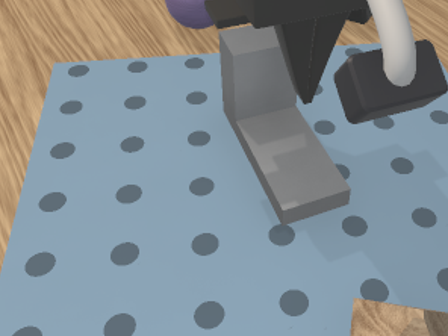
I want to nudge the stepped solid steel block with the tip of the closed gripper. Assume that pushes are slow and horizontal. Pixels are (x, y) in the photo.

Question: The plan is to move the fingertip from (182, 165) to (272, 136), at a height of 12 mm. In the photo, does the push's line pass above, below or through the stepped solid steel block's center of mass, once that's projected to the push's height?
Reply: Below it

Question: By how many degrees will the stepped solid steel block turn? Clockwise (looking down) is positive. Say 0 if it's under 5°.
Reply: -13
